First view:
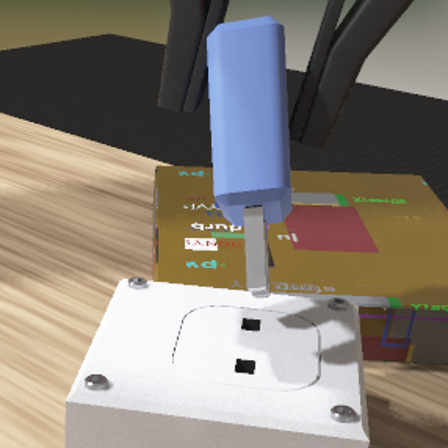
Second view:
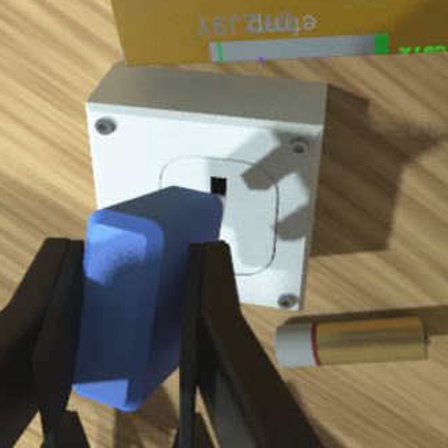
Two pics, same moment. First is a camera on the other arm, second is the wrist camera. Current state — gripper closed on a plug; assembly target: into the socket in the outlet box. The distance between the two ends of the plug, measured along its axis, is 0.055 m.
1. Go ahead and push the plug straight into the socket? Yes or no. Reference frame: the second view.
No. Tilt the plug's back end 16° right and 25° away from the camera, pivoting on its tip. Move the plug 1 mm left and 1 mm away from the camera. Then slide it straight in.

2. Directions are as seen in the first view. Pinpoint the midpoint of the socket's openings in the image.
[248, 344]

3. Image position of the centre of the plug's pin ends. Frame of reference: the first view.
[259, 294]

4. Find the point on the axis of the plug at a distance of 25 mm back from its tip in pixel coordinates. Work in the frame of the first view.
[254, 182]

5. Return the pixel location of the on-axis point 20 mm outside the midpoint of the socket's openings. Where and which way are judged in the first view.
[259, 264]

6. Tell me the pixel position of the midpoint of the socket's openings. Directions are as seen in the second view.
[218, 218]

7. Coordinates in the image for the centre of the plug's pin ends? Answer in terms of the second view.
[212, 247]

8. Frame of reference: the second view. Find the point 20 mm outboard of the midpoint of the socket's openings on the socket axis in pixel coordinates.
[203, 268]

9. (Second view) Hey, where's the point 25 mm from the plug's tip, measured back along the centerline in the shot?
[174, 271]

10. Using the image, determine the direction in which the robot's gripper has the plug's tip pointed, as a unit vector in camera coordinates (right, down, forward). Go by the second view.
[0.34, -0.05, 0.94]

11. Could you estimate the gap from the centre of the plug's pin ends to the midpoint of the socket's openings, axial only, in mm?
12

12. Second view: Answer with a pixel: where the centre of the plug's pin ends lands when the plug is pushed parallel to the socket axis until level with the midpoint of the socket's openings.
[221, 217]

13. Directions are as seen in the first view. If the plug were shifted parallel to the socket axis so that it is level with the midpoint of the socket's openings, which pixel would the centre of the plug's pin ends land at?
[252, 343]
